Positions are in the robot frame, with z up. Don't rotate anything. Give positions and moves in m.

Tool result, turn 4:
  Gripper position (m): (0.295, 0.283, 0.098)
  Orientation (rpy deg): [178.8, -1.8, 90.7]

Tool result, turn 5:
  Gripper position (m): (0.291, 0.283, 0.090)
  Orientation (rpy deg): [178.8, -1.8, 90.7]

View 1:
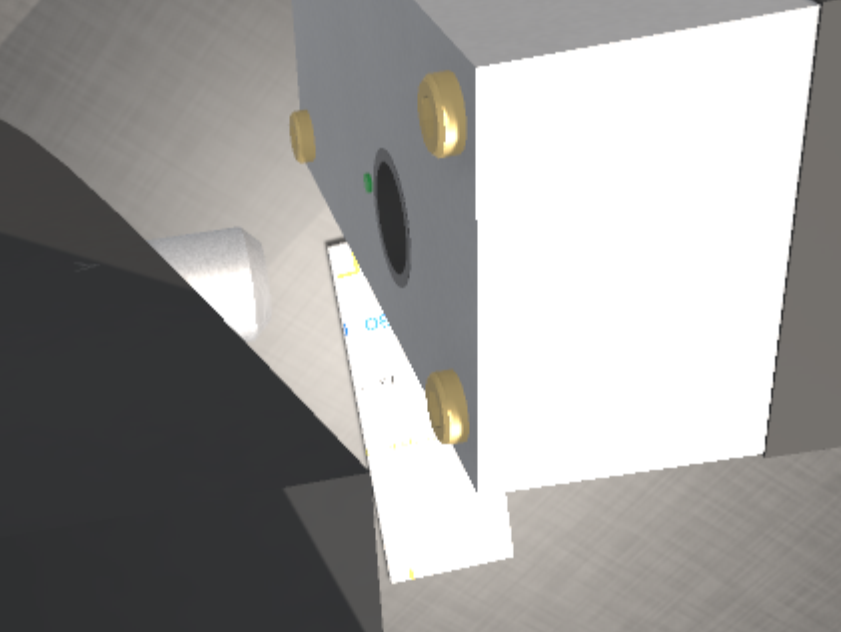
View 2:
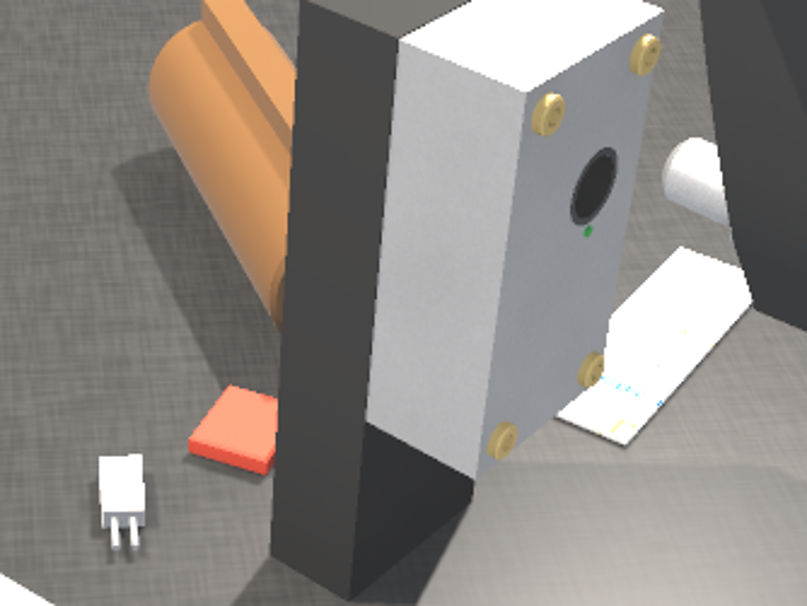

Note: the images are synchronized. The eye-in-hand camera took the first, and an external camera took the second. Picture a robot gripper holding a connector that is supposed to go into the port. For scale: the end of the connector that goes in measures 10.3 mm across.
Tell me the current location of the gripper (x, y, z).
(0.291, 0.283, 0.090)
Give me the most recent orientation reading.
[178.8, -1.8, 90.7]
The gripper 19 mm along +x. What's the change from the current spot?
(0.019, 0.000, 0.000)
